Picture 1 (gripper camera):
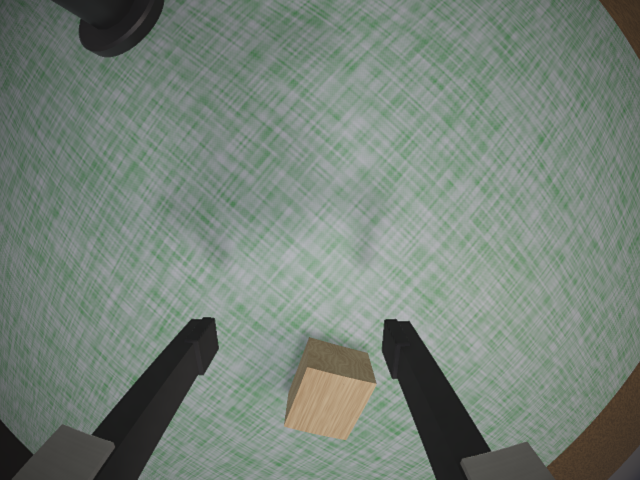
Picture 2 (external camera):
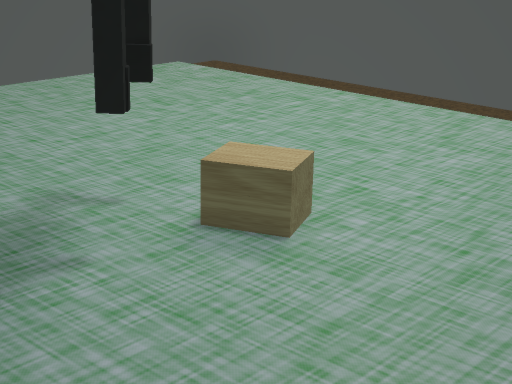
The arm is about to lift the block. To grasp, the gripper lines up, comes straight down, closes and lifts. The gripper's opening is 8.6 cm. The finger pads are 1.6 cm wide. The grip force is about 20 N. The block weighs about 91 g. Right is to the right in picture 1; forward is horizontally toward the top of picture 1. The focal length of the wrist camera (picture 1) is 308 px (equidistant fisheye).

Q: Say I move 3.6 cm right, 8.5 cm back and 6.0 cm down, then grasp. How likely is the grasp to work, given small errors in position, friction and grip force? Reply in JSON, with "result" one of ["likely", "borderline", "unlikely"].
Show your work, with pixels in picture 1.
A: Open fingertips: (297, 393) and (403, 390)
Their height above the table: 2.8 cm
Way in: a finger hits the block at (296, 415).
Answer: {"result": "unlikely"}

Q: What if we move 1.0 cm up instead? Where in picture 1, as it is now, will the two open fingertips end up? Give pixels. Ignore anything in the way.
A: (211, 342) and (386, 344)

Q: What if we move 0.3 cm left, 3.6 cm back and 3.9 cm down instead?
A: (237, 354) and (363, 355)

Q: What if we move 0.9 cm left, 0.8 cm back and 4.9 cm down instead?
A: (228, 311) and (354, 313)

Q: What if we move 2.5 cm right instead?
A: (264, 336) and (428, 332)

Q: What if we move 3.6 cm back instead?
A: (225, 387) and (377, 390)

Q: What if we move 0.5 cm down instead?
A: (220, 329) and (380, 330)

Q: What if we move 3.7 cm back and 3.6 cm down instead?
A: (239, 357) and (368, 358)

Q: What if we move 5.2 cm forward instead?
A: (207, 235) and (388, 235)
